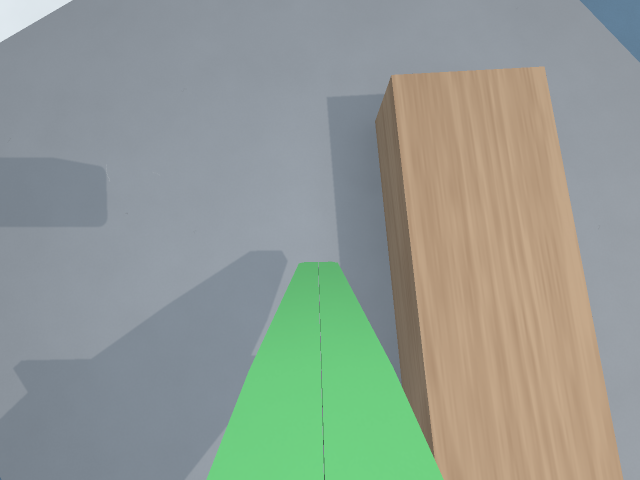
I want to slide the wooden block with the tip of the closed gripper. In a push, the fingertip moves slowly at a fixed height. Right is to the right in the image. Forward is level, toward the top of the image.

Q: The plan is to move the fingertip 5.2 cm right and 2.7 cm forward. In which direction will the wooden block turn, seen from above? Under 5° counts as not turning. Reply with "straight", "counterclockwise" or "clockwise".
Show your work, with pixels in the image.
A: The push goes from [318, 266] to [447, 198].
In the image, it goes mostly right.
The center of mass is at [473, 265]. Projected to the push's height, it's at [490, 263].
The push's line passes above the center of mass.
Pushing right, above the center of mass, turns it clockwise.
Answer: clockwise

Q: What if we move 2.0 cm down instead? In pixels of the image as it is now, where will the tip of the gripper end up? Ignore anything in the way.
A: [317, 269]
